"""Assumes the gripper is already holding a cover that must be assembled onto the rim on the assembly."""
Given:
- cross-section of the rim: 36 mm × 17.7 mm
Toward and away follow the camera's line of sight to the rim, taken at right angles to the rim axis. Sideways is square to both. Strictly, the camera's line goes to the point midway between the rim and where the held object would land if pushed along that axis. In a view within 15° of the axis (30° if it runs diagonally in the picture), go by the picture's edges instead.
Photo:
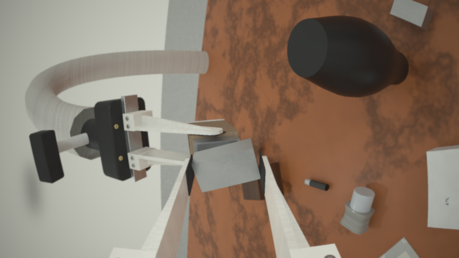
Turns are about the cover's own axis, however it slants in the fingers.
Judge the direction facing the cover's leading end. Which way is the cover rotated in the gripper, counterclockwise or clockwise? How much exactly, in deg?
14° clockwise
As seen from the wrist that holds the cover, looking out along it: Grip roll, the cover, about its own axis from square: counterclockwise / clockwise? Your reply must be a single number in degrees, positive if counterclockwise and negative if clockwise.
14
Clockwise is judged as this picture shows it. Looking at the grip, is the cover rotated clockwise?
No
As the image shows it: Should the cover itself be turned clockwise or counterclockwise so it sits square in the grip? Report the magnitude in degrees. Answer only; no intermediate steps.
14° clockwise
